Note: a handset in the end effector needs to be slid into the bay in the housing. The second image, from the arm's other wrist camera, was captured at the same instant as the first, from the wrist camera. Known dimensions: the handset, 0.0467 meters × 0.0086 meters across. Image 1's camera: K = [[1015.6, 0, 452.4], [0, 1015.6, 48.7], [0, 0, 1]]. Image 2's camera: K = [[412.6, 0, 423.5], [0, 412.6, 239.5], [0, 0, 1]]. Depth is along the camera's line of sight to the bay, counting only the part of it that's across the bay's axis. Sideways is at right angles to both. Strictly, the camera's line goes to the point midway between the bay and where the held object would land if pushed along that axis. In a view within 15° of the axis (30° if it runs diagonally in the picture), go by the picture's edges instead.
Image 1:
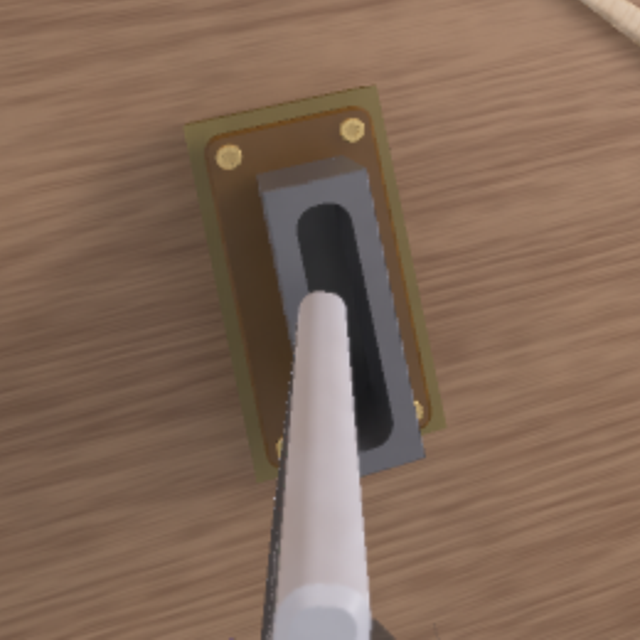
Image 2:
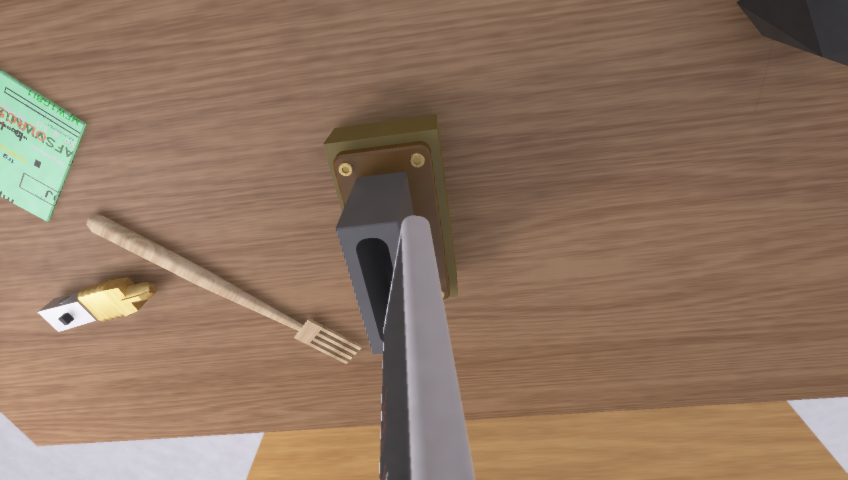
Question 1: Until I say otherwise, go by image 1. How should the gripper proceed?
Tilt the handset's back end 6.3° right and 2.0° to the near side, pivoting on its tip. Turn it 18.6° counterclockwise, as seen from its back end. Move the handset 12 mm right and 11 mm to the near side. Then push it straight in.
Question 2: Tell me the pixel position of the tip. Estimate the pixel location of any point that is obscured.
[308, 413]
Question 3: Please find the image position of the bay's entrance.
[345, 327]
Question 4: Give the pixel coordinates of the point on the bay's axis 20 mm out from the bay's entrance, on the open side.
[358, 352]
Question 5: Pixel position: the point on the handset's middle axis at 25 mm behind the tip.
[307, 473]
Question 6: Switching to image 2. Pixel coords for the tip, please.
[405, 278]
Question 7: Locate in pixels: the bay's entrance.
[383, 295]
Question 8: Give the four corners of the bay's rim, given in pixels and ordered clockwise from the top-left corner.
[353, 239], [386, 236], [409, 343], [381, 345]
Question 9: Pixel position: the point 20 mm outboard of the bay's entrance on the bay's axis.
[376, 336]
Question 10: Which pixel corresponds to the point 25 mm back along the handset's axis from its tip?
[407, 328]
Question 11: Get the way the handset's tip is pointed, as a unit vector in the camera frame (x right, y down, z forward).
[-0.07, -0.47, 0.88]
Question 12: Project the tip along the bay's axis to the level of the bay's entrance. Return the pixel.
[406, 265]
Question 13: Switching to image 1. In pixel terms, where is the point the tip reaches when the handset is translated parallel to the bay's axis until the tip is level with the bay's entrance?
[305, 402]
